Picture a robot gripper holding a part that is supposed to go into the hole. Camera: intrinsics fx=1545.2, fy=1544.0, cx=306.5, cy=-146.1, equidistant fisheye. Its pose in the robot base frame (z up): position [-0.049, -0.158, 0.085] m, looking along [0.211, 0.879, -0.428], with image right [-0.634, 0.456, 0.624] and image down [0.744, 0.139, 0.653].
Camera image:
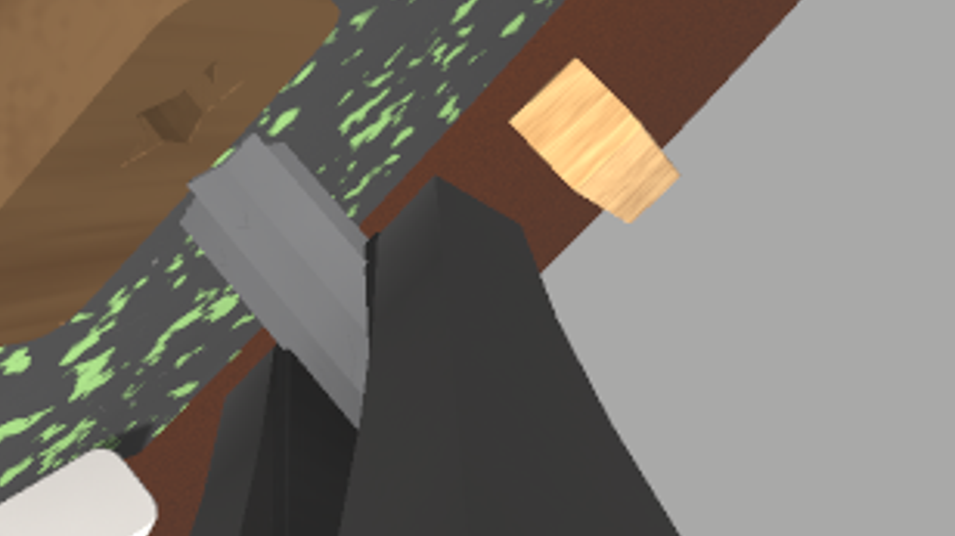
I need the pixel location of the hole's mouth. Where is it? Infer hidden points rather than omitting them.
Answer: (182, 113)

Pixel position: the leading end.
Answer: (225, 172)

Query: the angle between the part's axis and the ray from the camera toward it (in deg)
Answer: 72

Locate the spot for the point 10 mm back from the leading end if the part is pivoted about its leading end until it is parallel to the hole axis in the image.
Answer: (304, 265)

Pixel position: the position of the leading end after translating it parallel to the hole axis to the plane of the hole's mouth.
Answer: (177, 114)

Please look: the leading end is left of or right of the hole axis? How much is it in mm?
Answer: 0.3 mm left

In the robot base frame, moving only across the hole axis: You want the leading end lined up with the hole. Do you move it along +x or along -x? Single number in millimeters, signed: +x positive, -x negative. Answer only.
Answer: 0.0

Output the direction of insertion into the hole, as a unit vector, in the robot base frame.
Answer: [0.00, 0.00, -1.00]

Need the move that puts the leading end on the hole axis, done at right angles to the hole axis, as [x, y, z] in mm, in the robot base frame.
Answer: [0.0, 0.7, 0.0]

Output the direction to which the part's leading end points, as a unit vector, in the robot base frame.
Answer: [0.00, 0.00, -1.00]

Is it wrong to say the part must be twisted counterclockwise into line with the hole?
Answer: Yes

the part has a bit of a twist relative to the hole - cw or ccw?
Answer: ccw

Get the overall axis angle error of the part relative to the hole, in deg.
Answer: 0
